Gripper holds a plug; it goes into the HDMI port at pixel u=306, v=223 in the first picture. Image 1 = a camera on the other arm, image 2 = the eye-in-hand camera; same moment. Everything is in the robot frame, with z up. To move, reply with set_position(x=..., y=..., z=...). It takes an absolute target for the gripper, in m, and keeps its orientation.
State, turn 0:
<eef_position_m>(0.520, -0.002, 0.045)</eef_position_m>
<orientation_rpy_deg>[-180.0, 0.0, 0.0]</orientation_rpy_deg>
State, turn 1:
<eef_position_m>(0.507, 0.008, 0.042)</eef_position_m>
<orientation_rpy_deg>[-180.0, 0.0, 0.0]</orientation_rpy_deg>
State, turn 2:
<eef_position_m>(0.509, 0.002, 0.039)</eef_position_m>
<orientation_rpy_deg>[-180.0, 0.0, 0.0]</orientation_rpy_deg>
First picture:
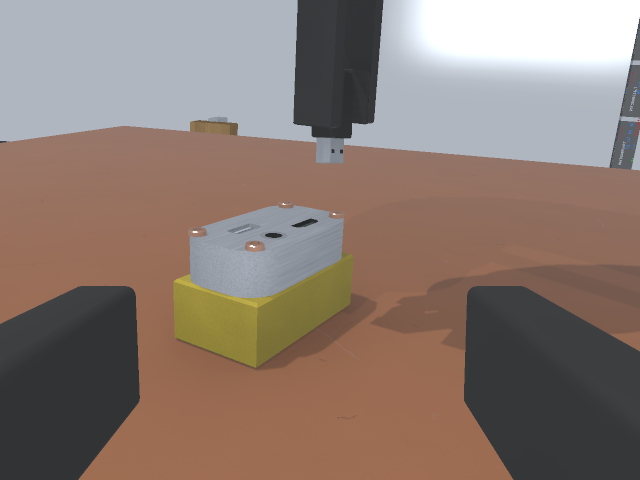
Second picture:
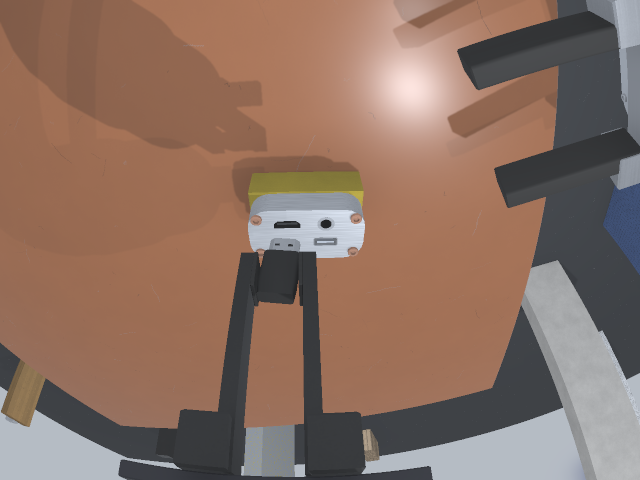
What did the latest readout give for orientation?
[-180.0, 0.0, 0.0]

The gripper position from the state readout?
(0.509, 0.002, 0.039)

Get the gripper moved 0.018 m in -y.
set_position(x=0.509, y=-0.016, z=0.039)
